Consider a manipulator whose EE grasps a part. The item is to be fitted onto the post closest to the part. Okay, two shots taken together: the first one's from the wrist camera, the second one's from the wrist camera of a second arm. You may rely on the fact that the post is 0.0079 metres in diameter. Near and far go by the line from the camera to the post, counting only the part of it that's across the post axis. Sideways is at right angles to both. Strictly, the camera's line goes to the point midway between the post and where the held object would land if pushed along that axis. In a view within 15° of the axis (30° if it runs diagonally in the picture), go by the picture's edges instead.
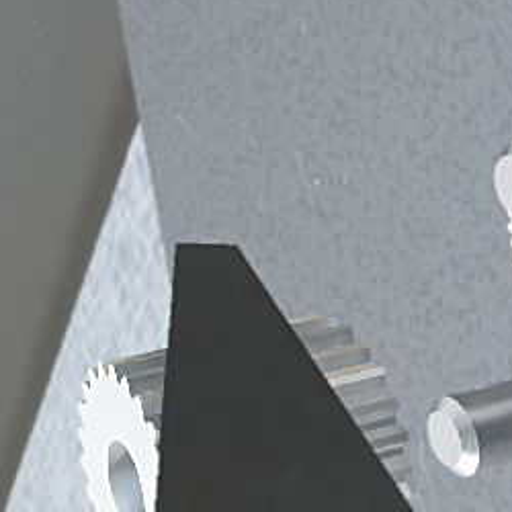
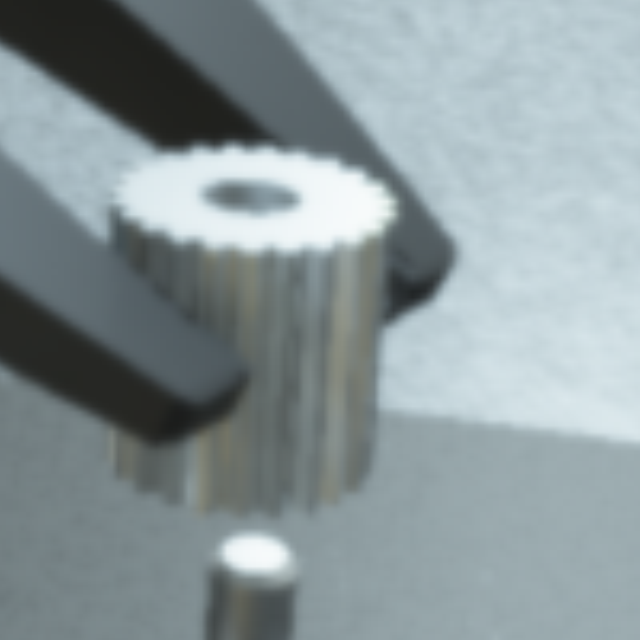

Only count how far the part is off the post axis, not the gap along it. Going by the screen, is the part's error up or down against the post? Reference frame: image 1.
The error is up on the screen.
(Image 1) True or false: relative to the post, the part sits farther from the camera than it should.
False
